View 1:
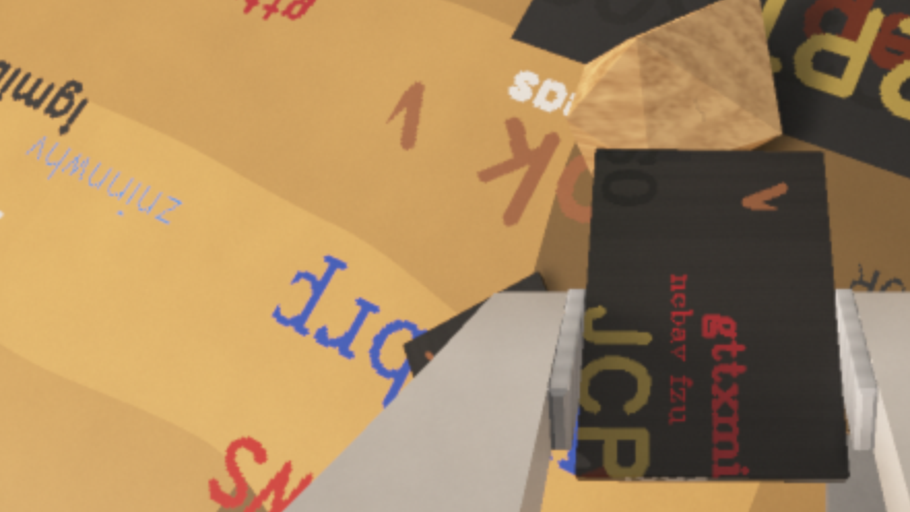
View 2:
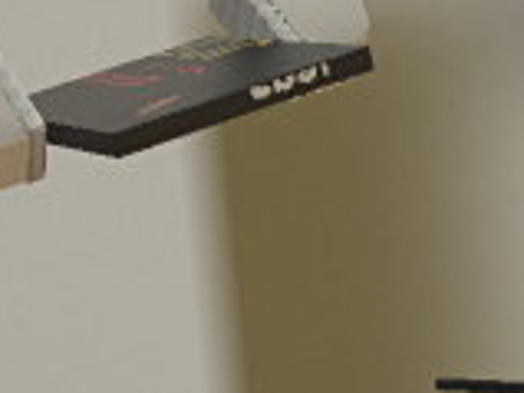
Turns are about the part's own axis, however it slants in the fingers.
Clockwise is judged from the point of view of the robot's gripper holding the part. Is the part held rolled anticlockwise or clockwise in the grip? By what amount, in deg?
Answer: clockwise, 2°
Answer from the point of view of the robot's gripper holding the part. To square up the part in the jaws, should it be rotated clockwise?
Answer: no
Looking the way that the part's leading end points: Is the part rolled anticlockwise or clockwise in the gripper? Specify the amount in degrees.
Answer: clockwise, 2°
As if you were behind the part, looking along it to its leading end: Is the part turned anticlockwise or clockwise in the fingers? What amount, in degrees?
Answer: clockwise, 2°
